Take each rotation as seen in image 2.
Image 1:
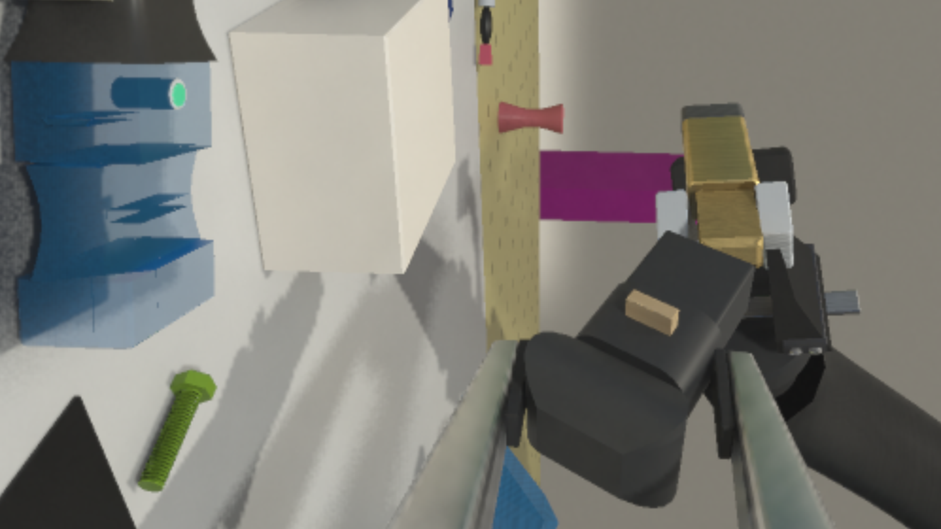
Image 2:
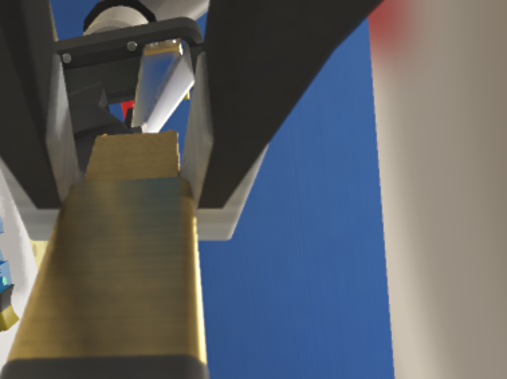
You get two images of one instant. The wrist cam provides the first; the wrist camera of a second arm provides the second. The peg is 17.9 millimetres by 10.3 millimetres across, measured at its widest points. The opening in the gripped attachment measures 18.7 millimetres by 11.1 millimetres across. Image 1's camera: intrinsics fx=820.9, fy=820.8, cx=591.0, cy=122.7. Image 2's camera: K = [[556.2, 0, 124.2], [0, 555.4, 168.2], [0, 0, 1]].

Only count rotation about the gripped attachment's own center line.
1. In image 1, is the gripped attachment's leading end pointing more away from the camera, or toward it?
away
